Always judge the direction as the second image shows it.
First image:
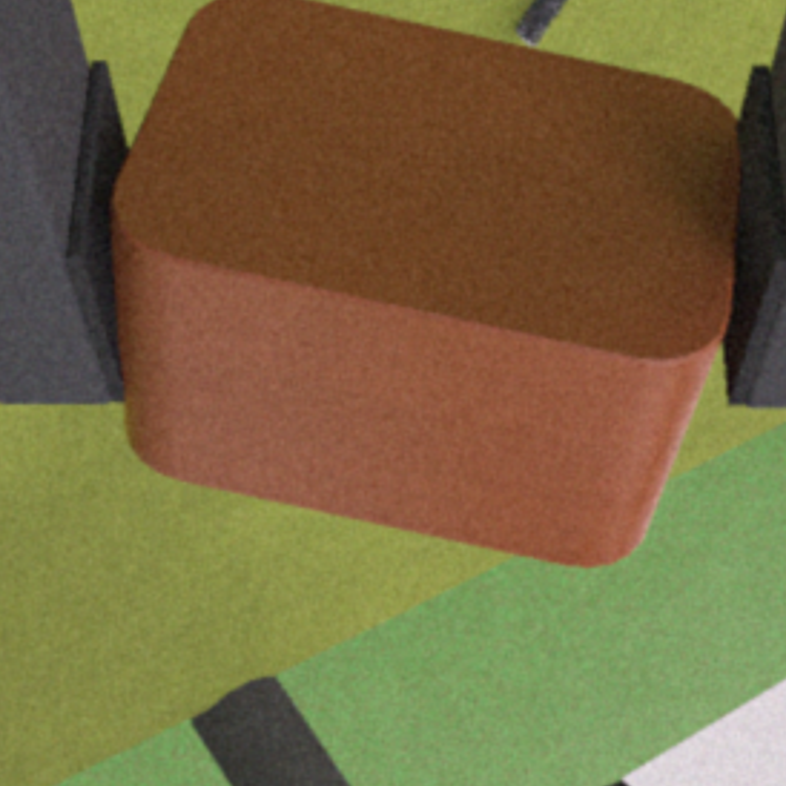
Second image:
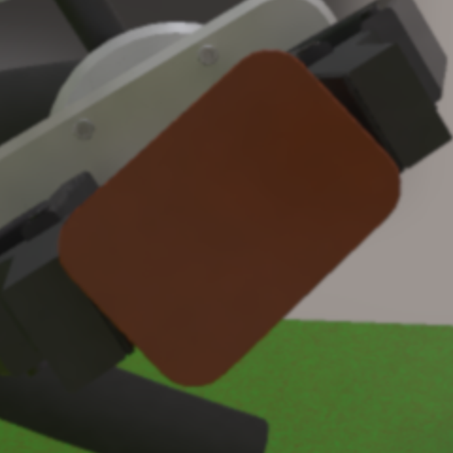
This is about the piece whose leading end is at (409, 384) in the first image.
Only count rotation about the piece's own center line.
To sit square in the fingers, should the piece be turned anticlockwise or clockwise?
Clockwise

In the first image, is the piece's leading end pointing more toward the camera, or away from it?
Away

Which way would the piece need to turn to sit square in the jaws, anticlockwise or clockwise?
Clockwise
